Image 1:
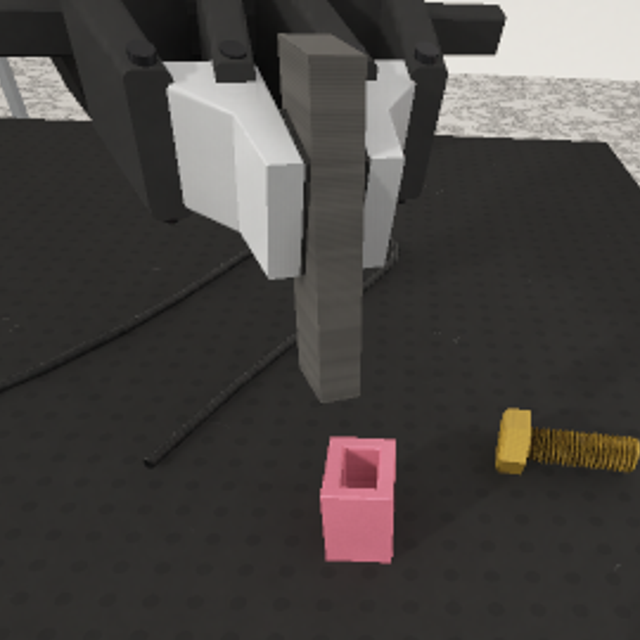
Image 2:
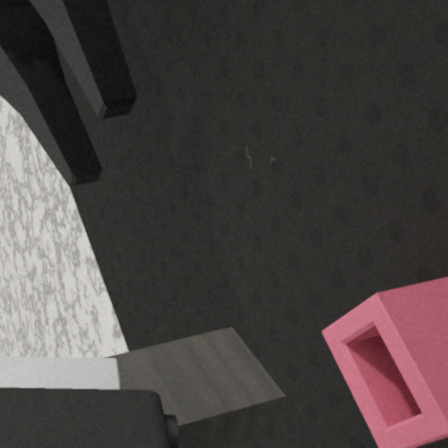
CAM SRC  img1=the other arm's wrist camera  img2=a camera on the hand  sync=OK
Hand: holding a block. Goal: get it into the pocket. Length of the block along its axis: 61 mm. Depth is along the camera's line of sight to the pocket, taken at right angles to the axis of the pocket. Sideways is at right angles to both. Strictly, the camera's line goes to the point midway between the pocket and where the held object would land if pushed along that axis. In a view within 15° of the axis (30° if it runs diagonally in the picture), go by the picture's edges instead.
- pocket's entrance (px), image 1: [360, 466]
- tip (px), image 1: [328, 381]
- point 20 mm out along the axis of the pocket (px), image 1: [358, 404]
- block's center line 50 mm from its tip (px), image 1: [322, 125]
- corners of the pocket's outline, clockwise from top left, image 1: [344, 446], [379, 448], [376, 487], [339, 485]
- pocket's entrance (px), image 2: [378, 377]
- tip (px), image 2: [252, 378]
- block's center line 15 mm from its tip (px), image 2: [172, 399]
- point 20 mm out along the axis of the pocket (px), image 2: [289, 401]
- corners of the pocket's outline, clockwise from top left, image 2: [342, 344], [372, 325], [419, 414], [384, 428]
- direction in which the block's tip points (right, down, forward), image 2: [0.95, -0.17, 0.25]
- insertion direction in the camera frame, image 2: [0.95, -0.15, 0.29]
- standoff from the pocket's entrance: 29.0 mm
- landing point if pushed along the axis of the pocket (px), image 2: [388, 344]
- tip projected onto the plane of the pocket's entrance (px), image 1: [335, 475]
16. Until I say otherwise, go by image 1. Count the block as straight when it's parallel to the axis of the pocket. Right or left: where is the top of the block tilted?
right
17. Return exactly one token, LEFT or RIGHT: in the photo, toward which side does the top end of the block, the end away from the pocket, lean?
RIGHT
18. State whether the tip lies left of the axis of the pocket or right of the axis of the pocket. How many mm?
left, 6.9 mm
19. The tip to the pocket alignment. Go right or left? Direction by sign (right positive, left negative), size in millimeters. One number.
6.9
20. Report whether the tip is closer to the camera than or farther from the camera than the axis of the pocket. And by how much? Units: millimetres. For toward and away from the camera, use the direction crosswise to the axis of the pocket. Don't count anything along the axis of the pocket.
closer, 3.4 mm
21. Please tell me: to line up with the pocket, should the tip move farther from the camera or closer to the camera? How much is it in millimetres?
farther, 3.4 mm
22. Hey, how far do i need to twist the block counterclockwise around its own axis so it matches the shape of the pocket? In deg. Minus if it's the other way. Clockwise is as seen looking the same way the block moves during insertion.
-26
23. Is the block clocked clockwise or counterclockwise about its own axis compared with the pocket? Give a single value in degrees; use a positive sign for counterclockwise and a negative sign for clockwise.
26
